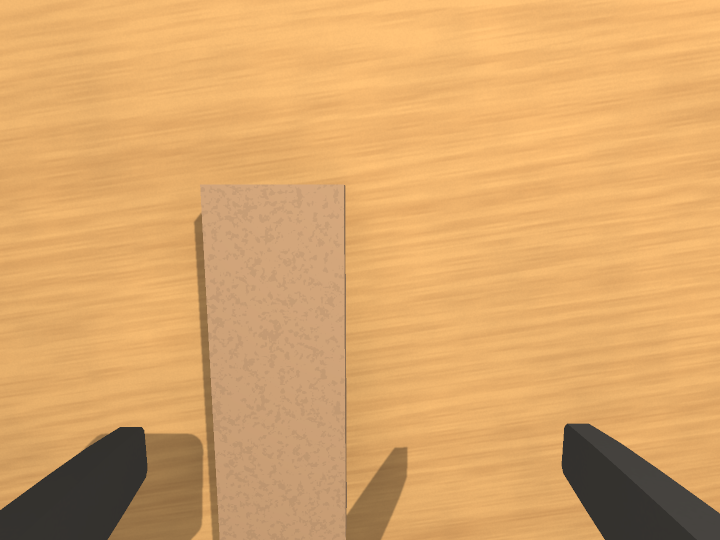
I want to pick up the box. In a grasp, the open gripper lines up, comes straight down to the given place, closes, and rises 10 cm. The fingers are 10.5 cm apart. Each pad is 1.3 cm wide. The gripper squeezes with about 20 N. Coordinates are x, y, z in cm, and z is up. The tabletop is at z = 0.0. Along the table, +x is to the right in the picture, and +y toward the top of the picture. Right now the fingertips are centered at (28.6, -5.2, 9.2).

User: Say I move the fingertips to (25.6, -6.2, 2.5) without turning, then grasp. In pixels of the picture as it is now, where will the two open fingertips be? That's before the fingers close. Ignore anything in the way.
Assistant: (146, 380) and (412, 378)

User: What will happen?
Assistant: It's held firmly, and lifts cleanly.
